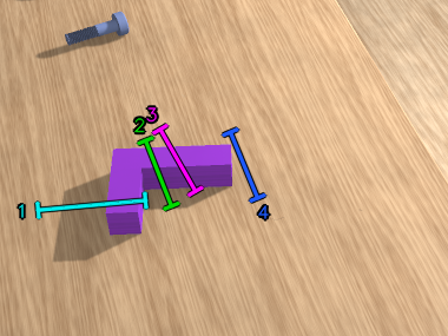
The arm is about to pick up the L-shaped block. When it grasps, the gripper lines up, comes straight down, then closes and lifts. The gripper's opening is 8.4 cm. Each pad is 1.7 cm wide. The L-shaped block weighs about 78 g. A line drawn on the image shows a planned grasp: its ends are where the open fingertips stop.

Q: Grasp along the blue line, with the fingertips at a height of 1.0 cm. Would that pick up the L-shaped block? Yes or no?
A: No
